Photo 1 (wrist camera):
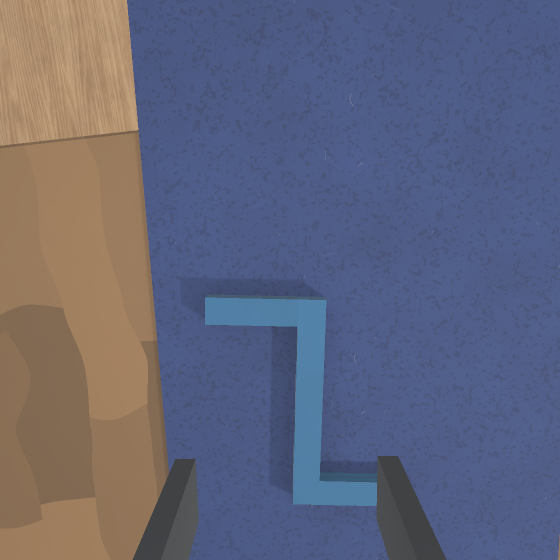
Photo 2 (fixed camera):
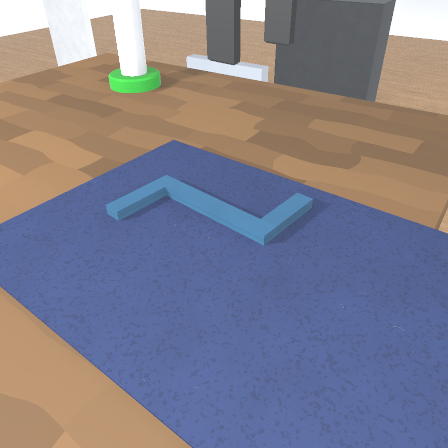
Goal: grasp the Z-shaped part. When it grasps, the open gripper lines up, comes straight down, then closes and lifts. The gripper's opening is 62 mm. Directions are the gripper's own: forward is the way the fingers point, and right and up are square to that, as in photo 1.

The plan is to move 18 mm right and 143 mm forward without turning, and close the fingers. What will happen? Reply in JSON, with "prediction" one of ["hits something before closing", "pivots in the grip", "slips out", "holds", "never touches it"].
{"prediction": "holds"}

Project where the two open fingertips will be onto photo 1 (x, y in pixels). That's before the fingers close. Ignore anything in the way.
(264, 353) and (358, 351)

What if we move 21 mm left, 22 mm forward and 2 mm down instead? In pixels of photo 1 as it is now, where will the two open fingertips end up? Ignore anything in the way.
(156, 457) and (312, 455)

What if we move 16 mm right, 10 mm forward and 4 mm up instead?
(246, 459) and (414, 456)

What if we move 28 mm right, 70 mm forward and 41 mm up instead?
(277, 322) and (404, 319)
